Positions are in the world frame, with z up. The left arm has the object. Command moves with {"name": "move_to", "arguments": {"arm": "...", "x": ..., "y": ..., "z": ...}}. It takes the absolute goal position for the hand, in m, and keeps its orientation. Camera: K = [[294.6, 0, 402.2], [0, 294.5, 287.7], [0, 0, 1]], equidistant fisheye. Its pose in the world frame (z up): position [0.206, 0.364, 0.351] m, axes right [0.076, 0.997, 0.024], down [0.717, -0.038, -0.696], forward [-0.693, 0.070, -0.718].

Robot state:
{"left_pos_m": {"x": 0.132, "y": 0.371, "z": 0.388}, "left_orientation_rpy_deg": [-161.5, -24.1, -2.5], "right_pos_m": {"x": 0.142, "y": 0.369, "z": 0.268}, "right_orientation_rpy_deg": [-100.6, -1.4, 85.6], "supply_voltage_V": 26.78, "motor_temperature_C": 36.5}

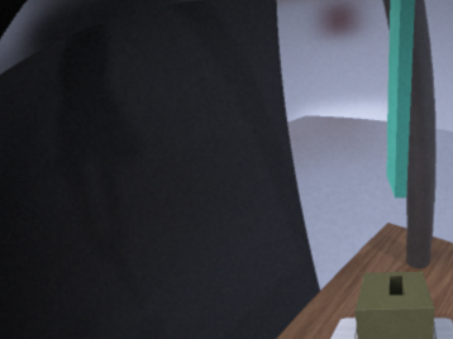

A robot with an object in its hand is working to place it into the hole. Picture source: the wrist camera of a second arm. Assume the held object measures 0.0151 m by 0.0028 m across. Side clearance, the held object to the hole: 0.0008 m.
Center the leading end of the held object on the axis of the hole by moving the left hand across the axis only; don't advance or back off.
{"name": "move_to", "arguments": {"arm": "left", "x": 0.125, "y": 0.371, "z": 0.385}}
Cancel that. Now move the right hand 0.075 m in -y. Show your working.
Now at {"x": 0.142, "y": 0.369, "z": 0.268}
Move by {"x": 0.000, "y": -0.075, "z": 0.000}
x: 0.142 + 0.000 = 0.142
y: 0.369 - 0.075 = 0.294
z: 0.268 + 0.000 = 0.268
Final answer: {"name": "move_to", "arguments": {"arm": "right", "x": 0.142, "y": 0.294, "z": 0.268}}
